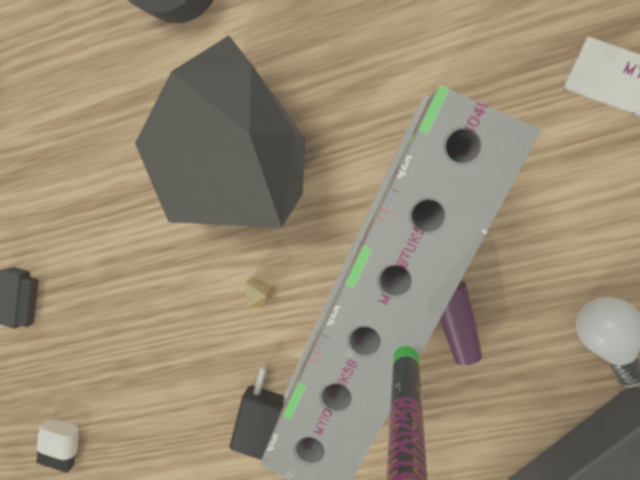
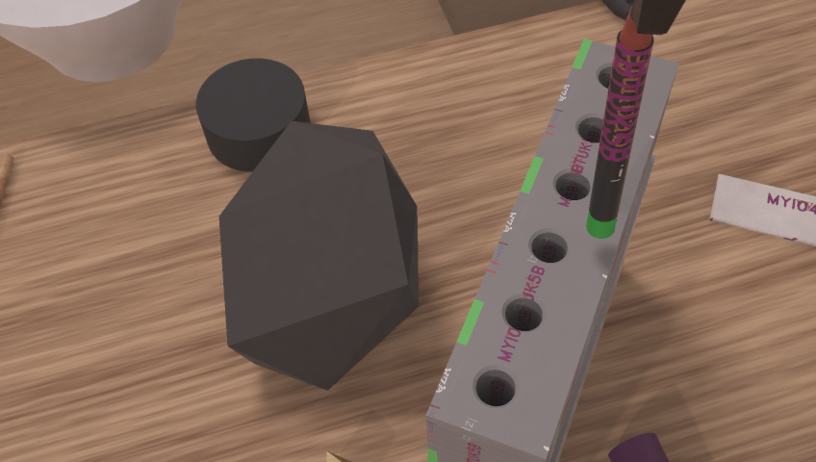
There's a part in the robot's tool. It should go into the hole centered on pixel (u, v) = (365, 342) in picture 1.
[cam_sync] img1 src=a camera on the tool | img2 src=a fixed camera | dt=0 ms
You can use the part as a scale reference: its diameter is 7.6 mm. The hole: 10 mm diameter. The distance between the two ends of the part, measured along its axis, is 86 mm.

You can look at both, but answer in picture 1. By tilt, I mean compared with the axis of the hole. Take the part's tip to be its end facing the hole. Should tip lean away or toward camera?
toward
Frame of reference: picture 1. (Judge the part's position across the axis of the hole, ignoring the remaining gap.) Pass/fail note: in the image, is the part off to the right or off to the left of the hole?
Off to the right
